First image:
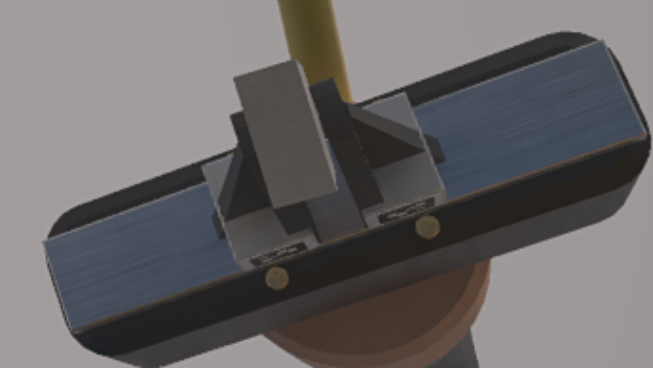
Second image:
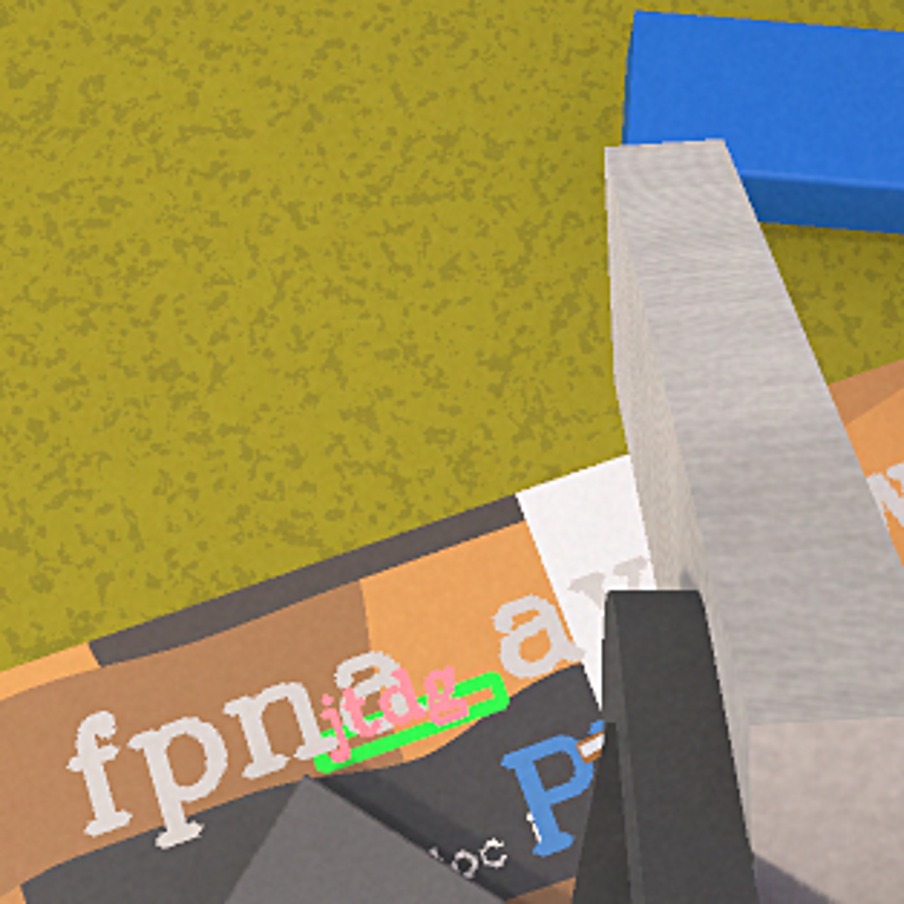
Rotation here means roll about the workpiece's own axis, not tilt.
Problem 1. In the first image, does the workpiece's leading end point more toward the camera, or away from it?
Toward
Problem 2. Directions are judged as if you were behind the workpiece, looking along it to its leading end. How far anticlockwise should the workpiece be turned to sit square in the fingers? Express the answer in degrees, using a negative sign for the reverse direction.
-4
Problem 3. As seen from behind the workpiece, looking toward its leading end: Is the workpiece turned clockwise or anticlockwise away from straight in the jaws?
Anticlockwise
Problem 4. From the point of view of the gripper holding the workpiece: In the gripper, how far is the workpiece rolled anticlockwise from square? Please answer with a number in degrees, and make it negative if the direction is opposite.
4
